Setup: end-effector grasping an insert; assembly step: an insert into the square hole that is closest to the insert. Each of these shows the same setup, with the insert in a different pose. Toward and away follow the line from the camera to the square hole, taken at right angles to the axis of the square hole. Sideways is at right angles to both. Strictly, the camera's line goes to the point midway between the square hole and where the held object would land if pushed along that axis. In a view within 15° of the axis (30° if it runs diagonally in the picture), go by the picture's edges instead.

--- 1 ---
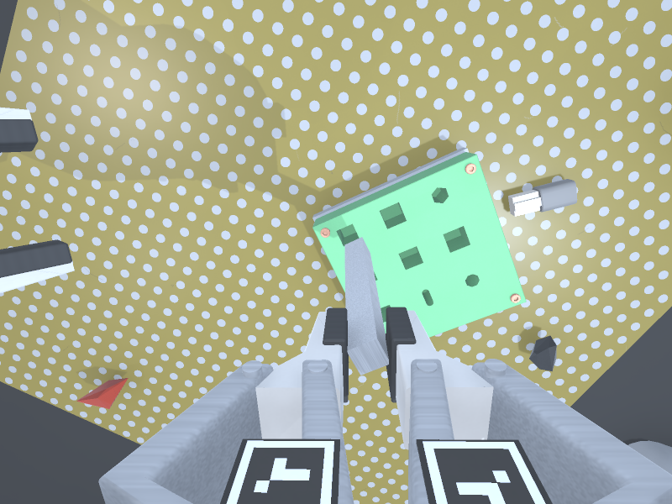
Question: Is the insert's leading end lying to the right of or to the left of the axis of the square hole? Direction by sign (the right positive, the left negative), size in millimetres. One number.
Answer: +5.0
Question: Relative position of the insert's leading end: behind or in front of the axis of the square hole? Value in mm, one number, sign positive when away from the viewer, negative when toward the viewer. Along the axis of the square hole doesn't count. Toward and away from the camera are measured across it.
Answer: +0.9
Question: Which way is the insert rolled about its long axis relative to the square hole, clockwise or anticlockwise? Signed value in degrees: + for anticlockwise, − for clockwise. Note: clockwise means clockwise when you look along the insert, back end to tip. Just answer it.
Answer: +2
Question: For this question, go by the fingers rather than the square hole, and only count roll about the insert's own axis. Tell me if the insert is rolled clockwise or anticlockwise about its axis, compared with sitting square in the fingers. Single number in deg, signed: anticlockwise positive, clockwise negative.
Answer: +25
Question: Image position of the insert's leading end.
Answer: [357, 249]
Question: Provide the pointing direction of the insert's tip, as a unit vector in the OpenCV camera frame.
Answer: [0.02, -0.38, 0.93]
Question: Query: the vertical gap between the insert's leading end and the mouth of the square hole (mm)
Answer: 22.0

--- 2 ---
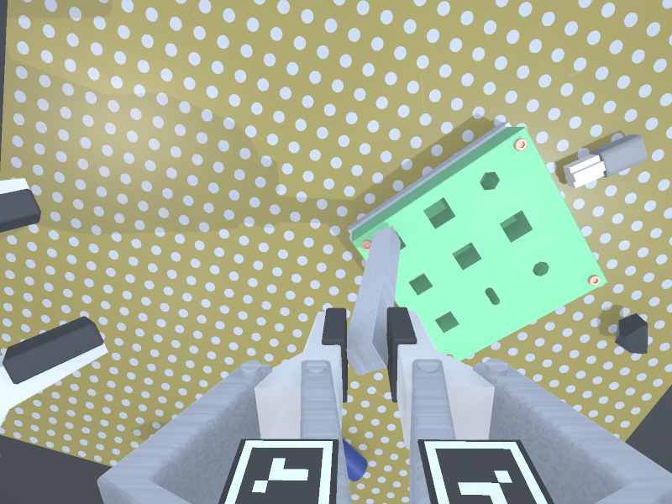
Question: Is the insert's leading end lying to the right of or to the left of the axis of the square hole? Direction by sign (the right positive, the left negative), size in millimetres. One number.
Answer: -1.4
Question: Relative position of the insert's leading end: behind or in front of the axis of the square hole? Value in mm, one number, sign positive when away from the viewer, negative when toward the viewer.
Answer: -4.7
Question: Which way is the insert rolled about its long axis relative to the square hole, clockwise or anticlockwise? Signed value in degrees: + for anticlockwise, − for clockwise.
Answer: -7
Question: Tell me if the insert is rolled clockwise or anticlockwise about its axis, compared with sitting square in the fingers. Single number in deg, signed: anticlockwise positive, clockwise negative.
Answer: +27
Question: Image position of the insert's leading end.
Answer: [387, 237]
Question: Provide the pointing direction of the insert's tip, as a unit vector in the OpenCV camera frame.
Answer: [0.20, -0.45, 0.87]
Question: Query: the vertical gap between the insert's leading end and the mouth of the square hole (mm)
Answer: 2.7

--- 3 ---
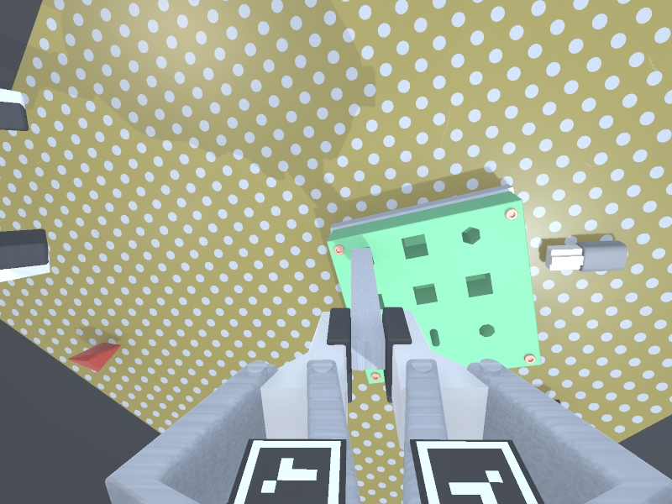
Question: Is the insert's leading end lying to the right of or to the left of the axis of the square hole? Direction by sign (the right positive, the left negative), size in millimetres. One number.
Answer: -0.8
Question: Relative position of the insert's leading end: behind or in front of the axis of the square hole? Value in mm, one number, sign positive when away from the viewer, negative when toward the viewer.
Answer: -1.5
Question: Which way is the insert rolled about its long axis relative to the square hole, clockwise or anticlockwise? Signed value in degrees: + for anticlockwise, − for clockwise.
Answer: -13
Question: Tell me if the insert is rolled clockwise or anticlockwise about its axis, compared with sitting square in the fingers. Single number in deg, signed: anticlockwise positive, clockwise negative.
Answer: 0
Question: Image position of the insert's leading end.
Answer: [361, 257]
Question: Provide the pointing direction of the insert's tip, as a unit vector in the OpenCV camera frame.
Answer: [0.04, -0.32, 0.95]
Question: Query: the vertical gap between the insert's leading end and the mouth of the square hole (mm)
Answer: 3.7

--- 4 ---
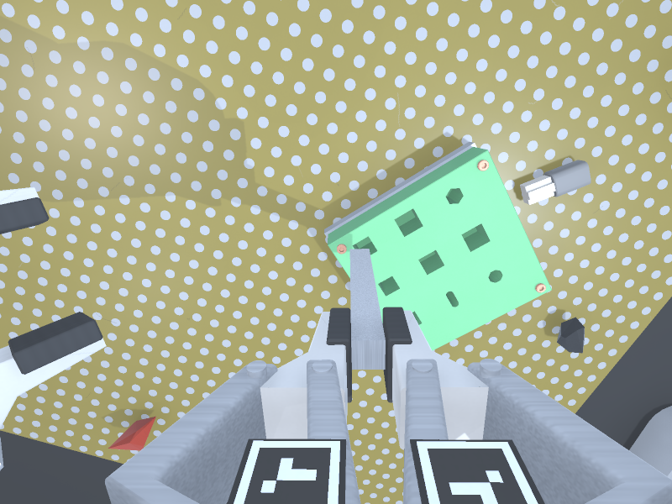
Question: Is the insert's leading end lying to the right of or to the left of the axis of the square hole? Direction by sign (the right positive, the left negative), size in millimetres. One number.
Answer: -4.0
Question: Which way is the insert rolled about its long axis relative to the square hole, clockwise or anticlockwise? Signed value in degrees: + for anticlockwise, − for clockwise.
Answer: -30
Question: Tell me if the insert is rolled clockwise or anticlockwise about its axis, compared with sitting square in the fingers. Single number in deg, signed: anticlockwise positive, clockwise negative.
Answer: 0
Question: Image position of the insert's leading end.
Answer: [359, 257]
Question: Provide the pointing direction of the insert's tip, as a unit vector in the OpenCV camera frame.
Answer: [0.03, -0.31, 0.95]
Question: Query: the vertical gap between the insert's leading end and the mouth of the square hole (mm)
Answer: 14.4

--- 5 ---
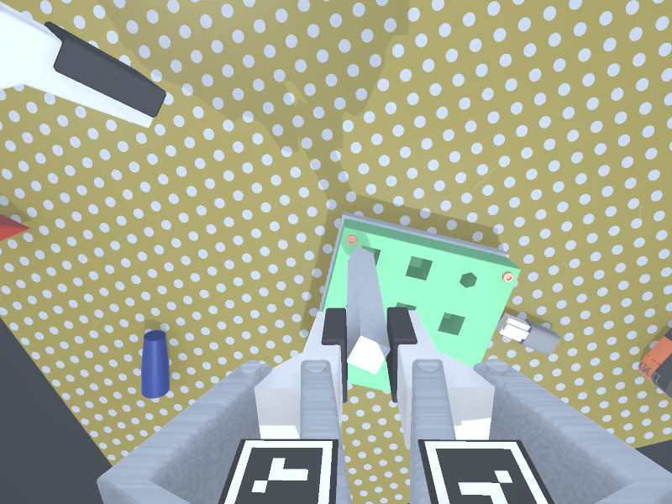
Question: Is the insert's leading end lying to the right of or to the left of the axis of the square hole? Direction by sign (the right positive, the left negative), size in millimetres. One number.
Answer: -4.4
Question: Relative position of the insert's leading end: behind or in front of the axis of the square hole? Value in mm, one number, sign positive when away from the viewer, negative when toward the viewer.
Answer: -1.8
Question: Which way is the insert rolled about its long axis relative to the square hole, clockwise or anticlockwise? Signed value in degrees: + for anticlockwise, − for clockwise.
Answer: -12
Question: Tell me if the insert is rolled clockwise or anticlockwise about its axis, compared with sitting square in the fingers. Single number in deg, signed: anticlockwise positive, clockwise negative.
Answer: -27
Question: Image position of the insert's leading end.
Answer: [360, 257]
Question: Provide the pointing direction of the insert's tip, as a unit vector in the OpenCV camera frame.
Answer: [0.04, -0.32, 0.95]
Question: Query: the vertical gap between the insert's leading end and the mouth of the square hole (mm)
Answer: 4.9
